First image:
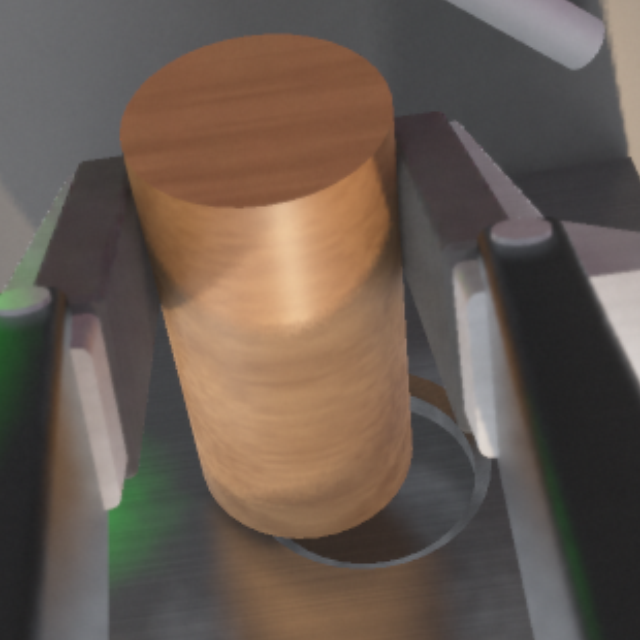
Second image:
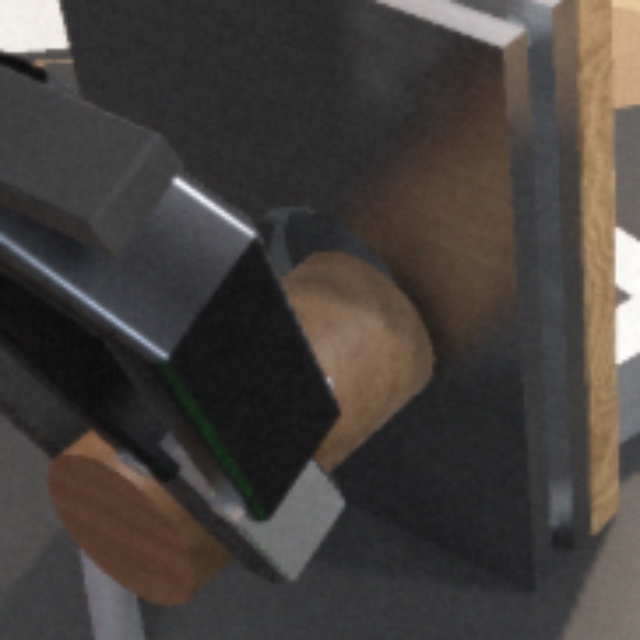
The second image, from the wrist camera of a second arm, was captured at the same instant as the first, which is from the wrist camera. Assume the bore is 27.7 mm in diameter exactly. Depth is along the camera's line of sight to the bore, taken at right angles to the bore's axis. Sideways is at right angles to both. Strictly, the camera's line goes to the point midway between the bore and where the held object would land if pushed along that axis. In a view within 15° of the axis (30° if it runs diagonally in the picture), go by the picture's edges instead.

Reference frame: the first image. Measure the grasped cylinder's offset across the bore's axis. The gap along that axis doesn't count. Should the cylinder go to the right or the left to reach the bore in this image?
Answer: The right

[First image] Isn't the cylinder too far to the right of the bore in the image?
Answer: No

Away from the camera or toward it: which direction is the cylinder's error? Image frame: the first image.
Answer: Away from the camera.
